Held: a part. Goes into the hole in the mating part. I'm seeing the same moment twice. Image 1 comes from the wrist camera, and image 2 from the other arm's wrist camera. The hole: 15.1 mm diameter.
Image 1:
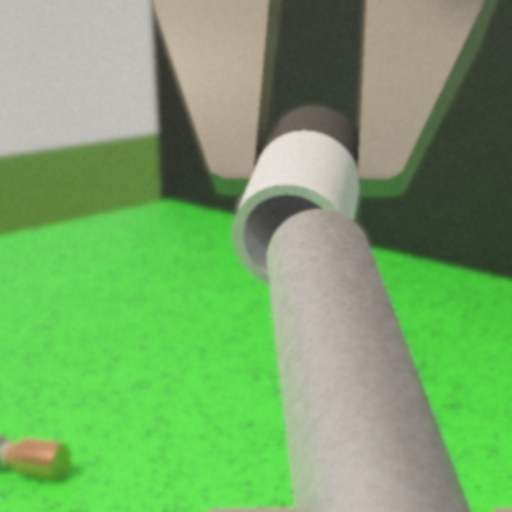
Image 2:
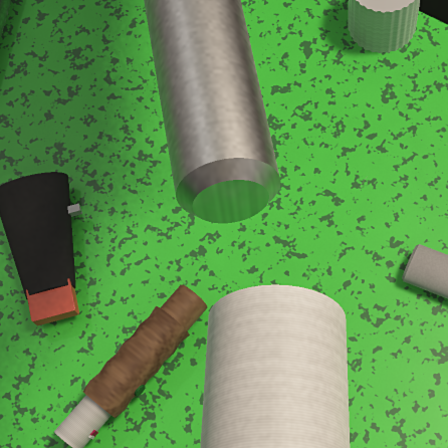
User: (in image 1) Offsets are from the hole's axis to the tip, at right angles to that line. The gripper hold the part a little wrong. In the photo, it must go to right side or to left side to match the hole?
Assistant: Left side

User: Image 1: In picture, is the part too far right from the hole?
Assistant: Yes

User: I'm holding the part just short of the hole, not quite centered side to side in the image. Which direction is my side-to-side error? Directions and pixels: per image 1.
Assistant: Rightward.

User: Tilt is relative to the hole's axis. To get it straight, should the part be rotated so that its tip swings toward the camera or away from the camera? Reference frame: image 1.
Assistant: Toward the camera

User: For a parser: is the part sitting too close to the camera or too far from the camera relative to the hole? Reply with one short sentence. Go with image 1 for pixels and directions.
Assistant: It is too close to the camera.

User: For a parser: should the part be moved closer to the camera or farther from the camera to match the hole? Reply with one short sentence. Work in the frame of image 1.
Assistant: It should be moved farther from the camera.

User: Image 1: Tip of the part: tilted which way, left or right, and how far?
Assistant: 9° to the left
